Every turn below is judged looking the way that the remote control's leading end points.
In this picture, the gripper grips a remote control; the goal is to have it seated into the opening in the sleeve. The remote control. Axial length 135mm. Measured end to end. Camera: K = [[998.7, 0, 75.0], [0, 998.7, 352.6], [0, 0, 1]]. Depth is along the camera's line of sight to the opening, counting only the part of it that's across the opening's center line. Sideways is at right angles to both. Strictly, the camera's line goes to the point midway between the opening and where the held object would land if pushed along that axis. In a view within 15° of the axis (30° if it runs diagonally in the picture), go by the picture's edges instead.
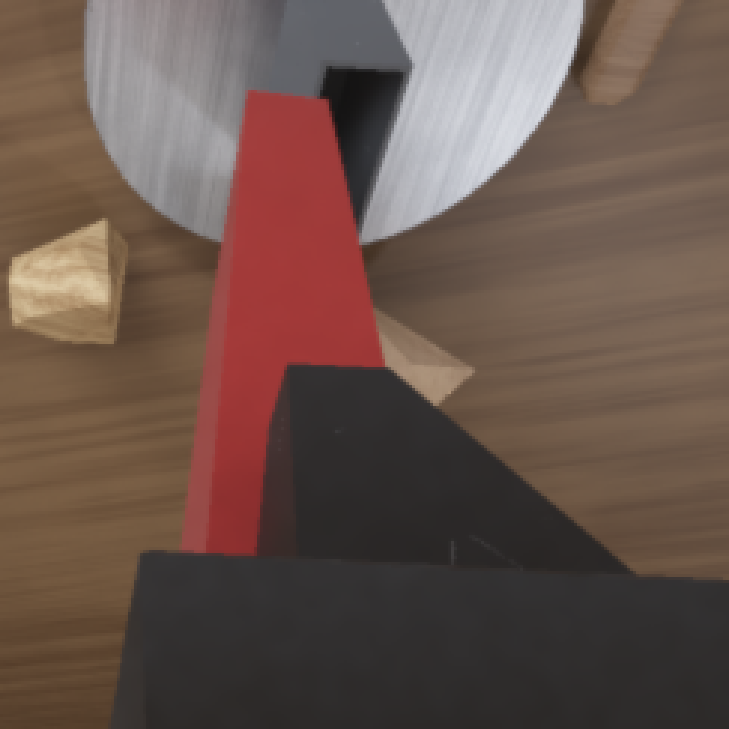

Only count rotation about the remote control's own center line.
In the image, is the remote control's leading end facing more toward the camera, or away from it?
away
